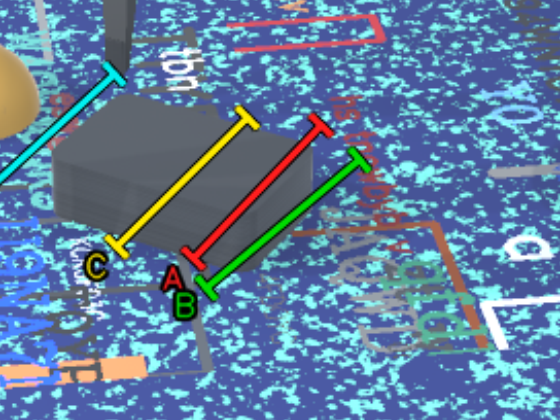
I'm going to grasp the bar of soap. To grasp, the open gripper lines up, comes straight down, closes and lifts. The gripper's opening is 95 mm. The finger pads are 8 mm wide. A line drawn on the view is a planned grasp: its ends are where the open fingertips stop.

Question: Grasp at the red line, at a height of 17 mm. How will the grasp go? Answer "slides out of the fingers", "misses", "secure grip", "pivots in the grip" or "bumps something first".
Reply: secure grip
